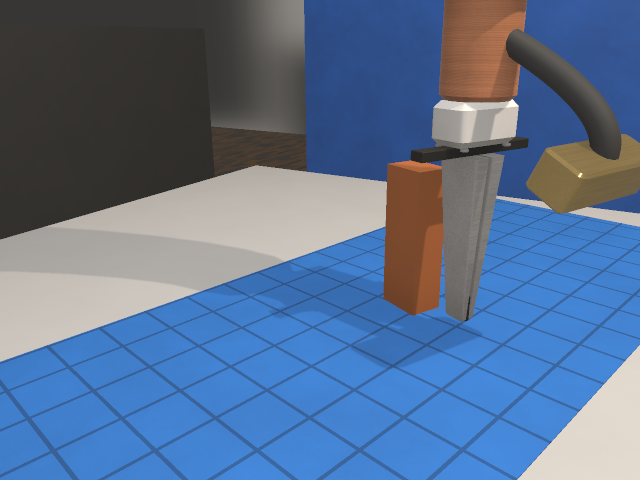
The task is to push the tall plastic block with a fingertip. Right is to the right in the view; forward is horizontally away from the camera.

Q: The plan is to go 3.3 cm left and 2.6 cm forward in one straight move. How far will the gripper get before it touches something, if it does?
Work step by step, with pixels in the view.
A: Path of the gripper's tip: (458, 316) to (402, 299)
Height above the table: 1.3 cm to 1.3 cm
After 2.4 cm, a finger hits the tall plastic block at (429, 170).
Answer: About 2.4 cm
